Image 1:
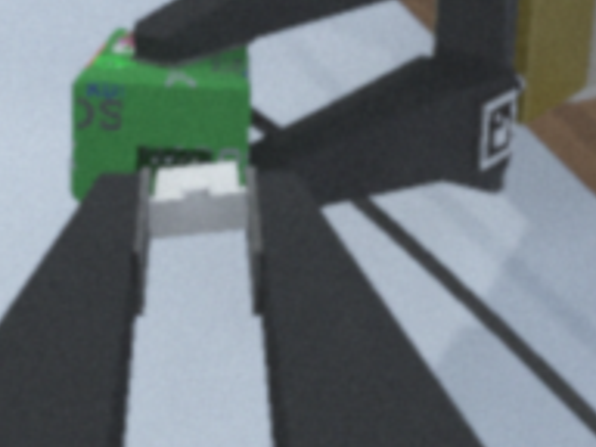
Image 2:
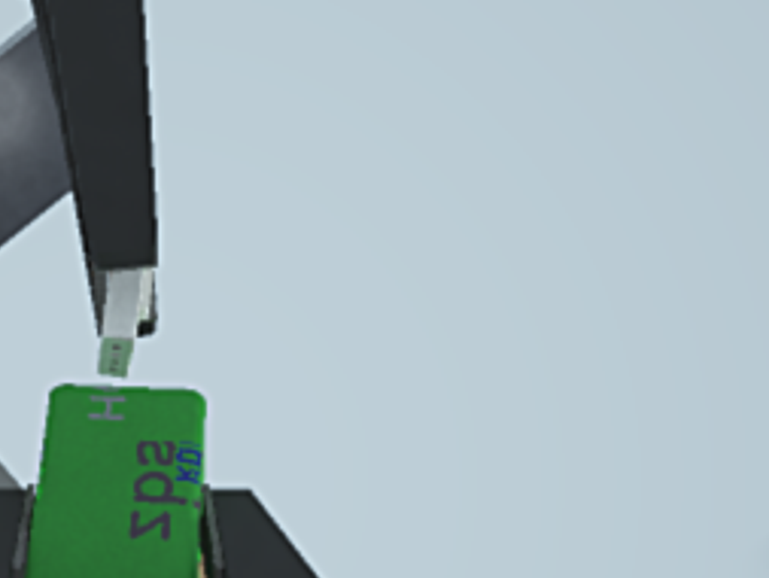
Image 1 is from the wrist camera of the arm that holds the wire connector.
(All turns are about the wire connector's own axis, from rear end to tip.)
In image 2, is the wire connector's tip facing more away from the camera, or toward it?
Toward

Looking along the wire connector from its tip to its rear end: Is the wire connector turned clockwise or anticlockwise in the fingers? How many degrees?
Clockwise, 6 degrees
